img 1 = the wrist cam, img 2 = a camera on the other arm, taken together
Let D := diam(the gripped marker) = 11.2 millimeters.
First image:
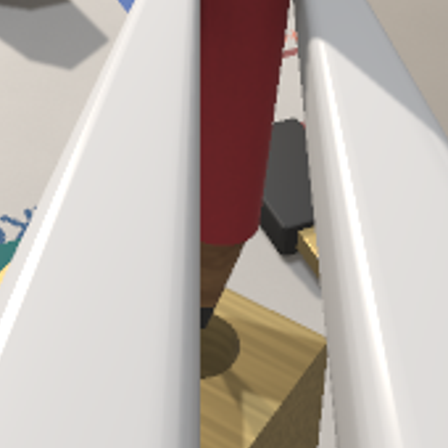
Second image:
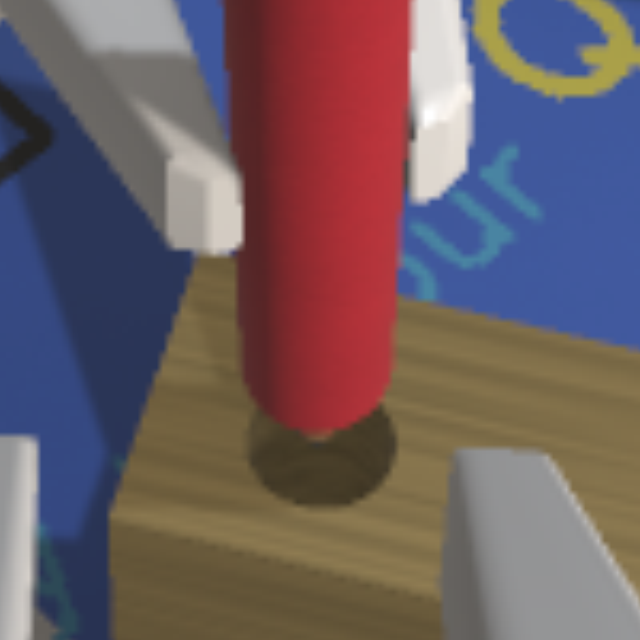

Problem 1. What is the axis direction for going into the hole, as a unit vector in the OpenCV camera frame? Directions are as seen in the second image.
[0.06, 0.52, 0.85]

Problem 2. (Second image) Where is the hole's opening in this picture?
x=321, y=444

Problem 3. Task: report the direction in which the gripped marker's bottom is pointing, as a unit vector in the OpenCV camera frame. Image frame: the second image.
[0.10, 0.36, 0.93]

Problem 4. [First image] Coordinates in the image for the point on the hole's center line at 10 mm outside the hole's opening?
x=197, y=289

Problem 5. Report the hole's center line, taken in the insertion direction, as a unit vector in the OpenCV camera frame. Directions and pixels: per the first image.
[0.00, 0.87, 0.50]

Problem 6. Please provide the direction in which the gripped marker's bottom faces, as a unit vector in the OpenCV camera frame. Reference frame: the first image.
[-0.09, 0.93, 0.35]

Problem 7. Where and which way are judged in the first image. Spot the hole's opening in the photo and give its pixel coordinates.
x=195, y=343

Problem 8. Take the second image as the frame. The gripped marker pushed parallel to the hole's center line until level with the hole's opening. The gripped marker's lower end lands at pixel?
x=315, y=455

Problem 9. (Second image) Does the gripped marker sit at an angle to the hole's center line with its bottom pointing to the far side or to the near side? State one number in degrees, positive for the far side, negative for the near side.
10

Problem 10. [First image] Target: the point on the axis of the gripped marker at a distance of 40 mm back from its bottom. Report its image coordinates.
x=236, y=56

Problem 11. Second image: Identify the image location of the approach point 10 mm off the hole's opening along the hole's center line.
x=324, y=377

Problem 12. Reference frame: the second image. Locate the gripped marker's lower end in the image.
x=316, y=439

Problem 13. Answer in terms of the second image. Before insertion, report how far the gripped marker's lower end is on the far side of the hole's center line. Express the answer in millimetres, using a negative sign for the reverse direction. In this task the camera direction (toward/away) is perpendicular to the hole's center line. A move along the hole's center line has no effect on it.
-1

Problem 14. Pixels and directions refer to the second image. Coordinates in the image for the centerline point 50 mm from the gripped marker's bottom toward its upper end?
x=317, y=170

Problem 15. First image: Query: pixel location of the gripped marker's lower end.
x=202, y=326

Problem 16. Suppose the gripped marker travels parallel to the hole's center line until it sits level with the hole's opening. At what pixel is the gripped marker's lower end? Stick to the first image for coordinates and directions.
x=201, y=338

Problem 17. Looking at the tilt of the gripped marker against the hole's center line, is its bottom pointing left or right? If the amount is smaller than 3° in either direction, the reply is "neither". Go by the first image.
Left

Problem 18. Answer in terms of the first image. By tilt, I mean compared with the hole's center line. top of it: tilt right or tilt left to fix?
left

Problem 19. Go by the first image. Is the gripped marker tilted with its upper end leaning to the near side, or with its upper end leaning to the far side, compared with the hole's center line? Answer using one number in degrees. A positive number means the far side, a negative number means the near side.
10

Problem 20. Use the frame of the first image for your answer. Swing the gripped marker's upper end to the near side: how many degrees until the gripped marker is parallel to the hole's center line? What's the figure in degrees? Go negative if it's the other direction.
10
